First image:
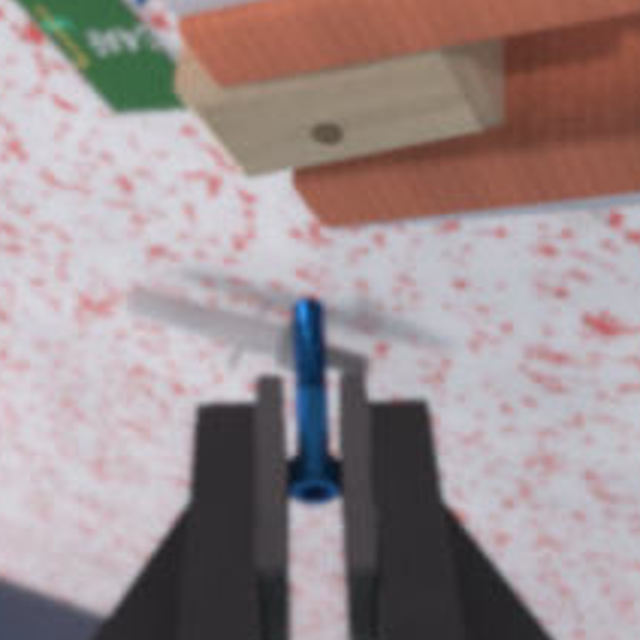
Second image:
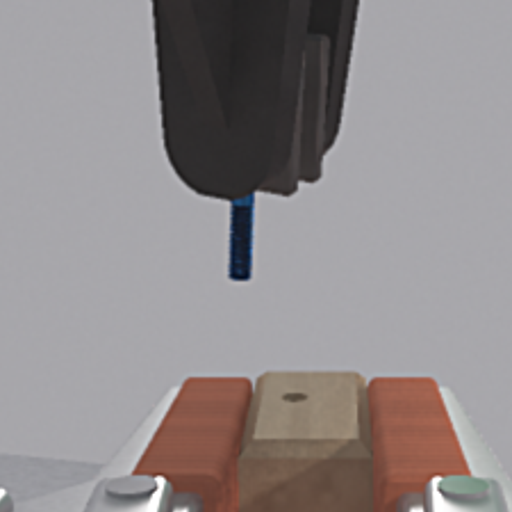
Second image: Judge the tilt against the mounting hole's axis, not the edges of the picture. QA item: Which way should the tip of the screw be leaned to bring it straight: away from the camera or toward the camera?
The tip should be leaned 8.2° toward the camera.
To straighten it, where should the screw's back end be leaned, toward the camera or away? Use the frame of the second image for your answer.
It should be leaned away from the camera.
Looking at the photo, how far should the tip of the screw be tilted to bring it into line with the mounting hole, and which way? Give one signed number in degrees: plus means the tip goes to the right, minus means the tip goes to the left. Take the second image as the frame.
3.0°
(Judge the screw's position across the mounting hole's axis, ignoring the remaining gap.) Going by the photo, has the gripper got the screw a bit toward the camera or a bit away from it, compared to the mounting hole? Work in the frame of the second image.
A bit away from the camera, 4.3 mm.
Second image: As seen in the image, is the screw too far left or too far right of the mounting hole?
Too far left
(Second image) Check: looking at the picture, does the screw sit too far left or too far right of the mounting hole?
Too far left
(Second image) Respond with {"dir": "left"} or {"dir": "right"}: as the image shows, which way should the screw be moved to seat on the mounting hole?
{"dir": "right"}
